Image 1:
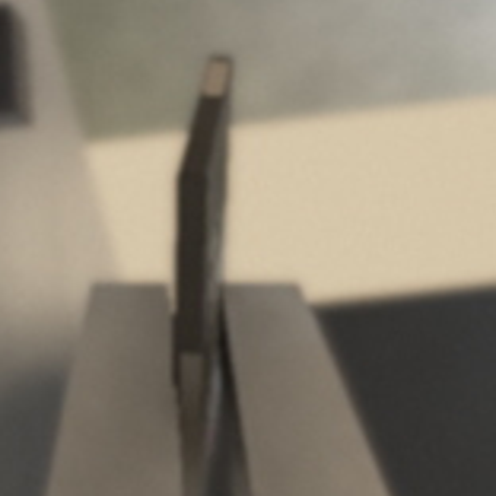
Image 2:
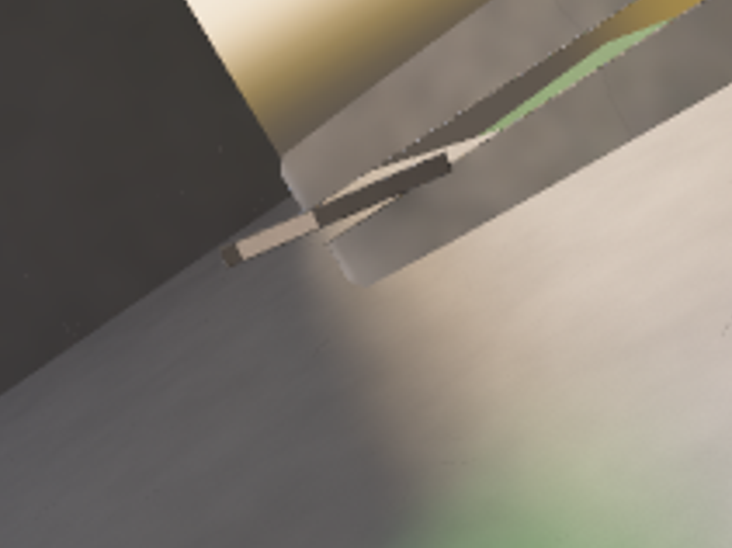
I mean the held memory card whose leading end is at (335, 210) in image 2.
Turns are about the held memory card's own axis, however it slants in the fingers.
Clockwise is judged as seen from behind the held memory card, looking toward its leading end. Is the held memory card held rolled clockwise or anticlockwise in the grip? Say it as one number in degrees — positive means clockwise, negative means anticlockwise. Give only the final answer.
-9
